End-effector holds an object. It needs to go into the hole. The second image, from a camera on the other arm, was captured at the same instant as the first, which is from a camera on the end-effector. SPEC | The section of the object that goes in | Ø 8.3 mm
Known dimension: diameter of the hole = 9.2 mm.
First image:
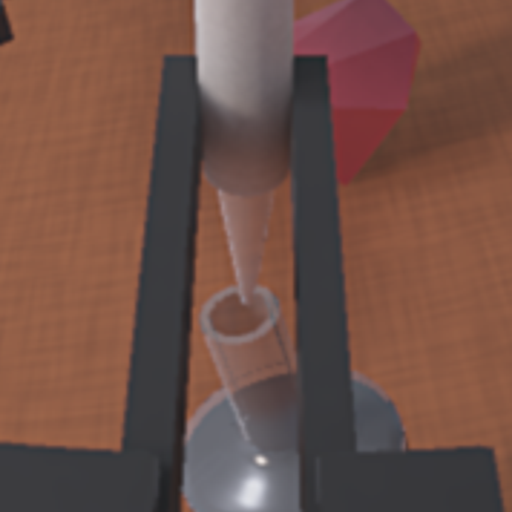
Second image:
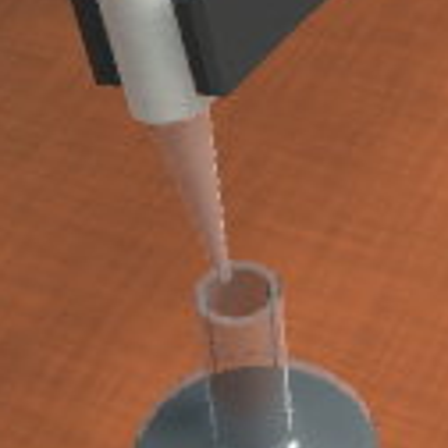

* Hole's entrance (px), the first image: [239, 313]
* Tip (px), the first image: [248, 301]
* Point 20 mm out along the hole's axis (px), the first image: [206, 219]
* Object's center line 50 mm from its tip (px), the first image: [245, 39]
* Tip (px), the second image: [224, 279]
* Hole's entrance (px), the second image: [237, 292]
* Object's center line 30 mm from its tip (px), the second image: [171, 91]
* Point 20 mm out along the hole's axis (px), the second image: [226, 186]
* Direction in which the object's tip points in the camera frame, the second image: [0.16, 0.71, 0.68]
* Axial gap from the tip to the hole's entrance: 2.1 mm
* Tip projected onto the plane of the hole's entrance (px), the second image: [225, 289]
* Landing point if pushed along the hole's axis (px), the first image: [251, 310]
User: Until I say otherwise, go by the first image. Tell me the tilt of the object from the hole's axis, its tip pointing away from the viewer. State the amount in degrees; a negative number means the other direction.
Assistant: 8
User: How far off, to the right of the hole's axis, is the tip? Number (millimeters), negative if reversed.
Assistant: 1.7
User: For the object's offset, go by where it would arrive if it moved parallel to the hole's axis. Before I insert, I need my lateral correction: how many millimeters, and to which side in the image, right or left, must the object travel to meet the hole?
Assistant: 1.7 mm, left
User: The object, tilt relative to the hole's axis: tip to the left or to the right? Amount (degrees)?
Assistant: Left, 11 degrees
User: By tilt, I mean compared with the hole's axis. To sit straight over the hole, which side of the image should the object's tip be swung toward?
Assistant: Right
